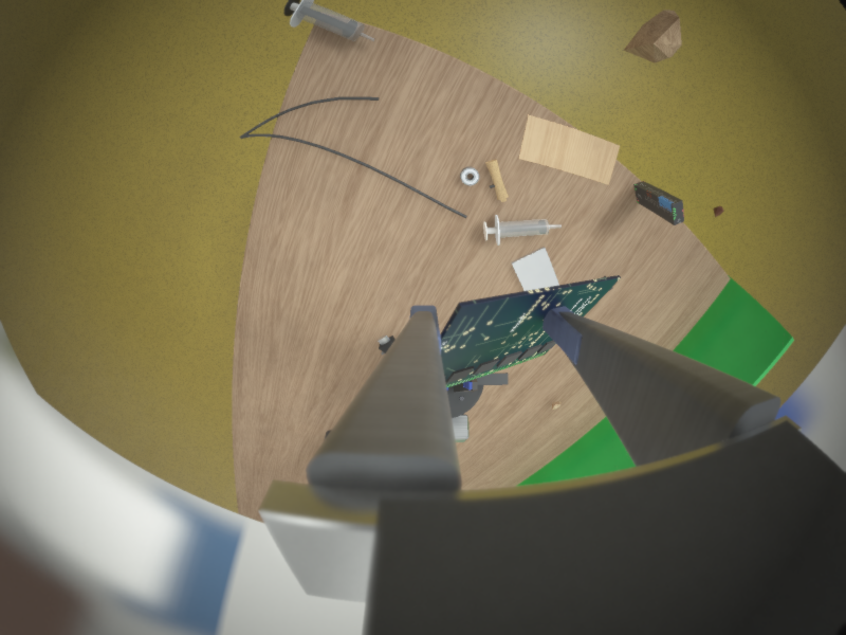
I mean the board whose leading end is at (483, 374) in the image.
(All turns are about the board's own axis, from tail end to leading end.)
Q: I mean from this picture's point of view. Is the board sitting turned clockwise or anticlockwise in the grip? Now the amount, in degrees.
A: anticlockwise, 23°
